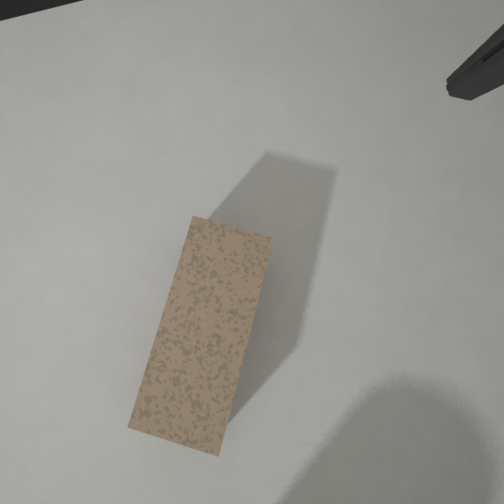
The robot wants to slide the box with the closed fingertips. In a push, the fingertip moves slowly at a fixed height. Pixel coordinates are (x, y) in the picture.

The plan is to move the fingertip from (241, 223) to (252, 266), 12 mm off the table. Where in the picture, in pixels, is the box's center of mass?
(202, 330)

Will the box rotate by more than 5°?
Yes
